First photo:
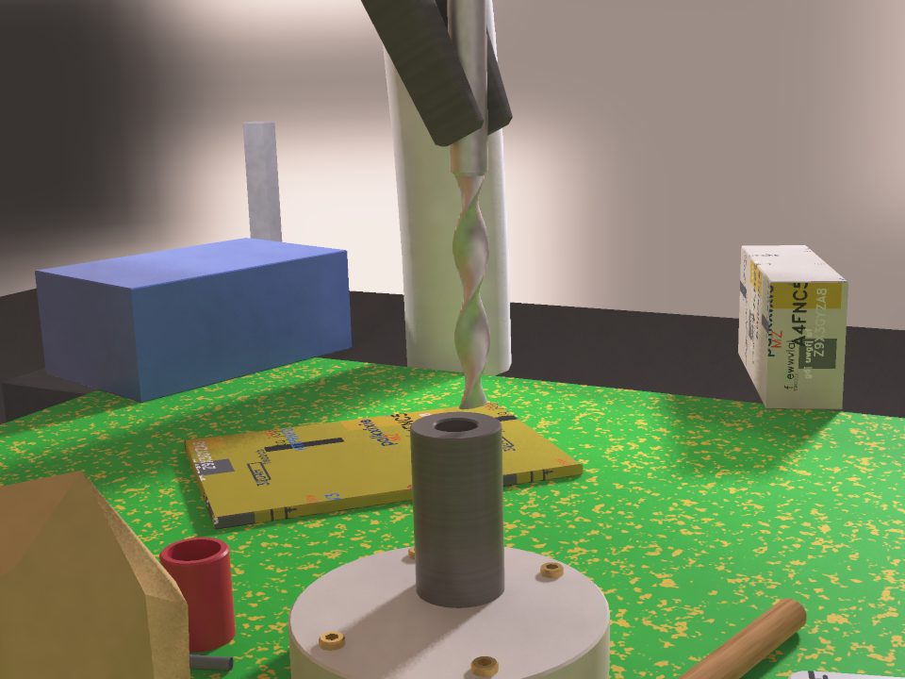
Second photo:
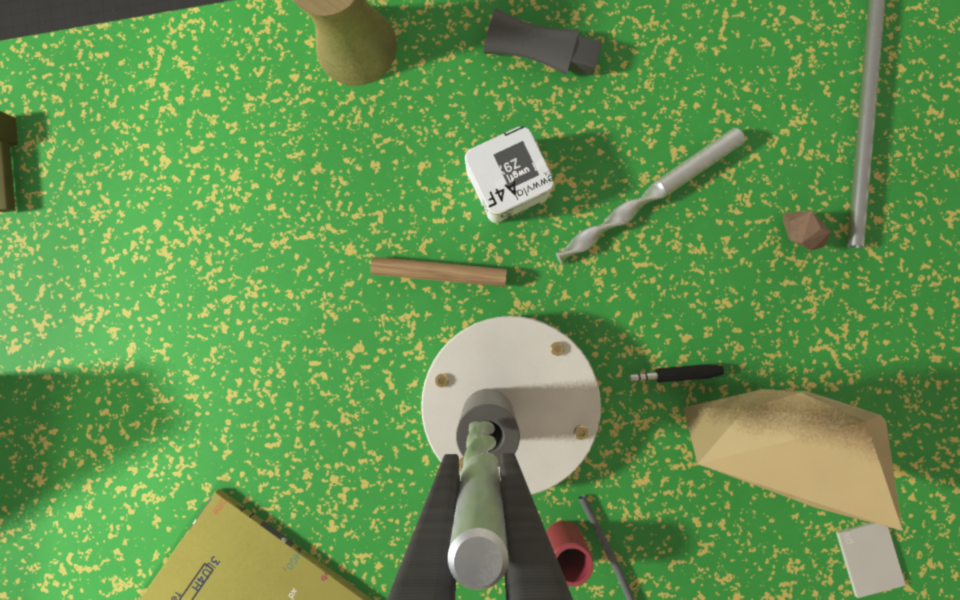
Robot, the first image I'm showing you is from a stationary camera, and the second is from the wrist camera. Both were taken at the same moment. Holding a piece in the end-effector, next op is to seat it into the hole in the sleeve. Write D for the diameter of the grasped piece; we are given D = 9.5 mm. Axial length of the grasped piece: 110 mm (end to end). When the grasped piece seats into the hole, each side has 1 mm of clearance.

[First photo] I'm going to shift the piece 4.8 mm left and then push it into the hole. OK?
Yes. It's already straight, so go ahead.
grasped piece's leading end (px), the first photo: (473, 405)
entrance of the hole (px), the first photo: (455, 424)
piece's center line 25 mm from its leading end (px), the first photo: (471, 313)
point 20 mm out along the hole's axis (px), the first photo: (453, 351)
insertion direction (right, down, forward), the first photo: [0.03, 0.97, 0.23]
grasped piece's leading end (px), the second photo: (481, 428)
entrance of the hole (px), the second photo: (487, 436)
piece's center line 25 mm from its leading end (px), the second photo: (481, 442)
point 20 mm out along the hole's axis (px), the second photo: (487, 449)
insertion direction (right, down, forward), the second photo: [0.02, 0.05, 1.00]
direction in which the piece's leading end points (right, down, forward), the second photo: [0.01, 0.06, 1.00]
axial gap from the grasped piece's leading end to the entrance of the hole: 5.4 mm
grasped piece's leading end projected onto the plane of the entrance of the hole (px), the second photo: (481, 425)
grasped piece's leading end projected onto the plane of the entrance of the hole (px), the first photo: (473, 425)
